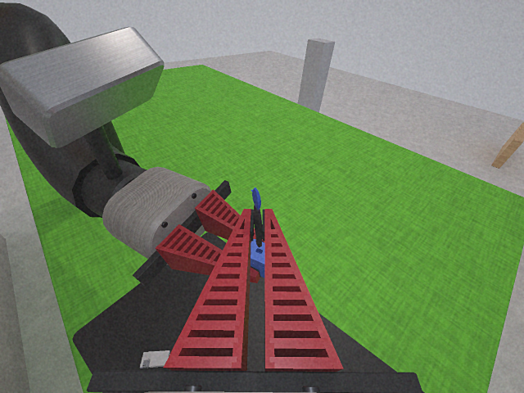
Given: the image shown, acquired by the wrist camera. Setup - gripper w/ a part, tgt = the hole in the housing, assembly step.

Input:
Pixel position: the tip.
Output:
[259, 244]

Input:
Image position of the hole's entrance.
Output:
[259, 250]

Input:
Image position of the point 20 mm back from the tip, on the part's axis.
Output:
[258, 225]

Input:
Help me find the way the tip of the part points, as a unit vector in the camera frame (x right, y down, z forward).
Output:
[0.02, 0.69, 0.72]

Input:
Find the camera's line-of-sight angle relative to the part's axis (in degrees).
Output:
32

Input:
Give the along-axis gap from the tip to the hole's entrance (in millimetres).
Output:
16.8

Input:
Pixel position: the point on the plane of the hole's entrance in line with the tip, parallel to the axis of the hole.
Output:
[259, 256]

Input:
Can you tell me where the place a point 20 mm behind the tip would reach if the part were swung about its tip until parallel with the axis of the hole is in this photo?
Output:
[258, 227]

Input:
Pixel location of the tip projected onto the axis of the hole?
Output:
[258, 238]

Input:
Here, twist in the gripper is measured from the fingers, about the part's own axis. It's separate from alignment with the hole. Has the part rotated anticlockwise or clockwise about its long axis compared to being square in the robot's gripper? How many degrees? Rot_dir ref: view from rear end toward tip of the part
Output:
Unclear from this view: probably between 8° clockwise and 36° anticlockwise. I'd look again from closer, or from another side.

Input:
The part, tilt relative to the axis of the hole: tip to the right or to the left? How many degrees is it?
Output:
1° right

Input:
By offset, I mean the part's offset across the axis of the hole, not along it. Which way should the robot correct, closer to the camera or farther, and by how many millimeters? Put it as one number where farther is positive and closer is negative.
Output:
+4.5 mm

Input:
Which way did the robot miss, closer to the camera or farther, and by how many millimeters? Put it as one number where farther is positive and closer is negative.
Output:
-4.5 mm

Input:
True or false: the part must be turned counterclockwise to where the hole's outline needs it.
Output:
True

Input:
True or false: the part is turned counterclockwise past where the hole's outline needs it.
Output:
False
